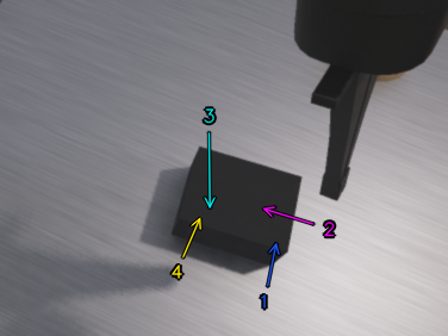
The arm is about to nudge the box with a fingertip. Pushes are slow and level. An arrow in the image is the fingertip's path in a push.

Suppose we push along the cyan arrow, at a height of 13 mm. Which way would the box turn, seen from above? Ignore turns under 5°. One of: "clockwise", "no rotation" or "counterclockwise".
counterclockwise

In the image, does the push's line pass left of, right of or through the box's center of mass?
Left of it

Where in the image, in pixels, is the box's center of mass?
(235, 206)
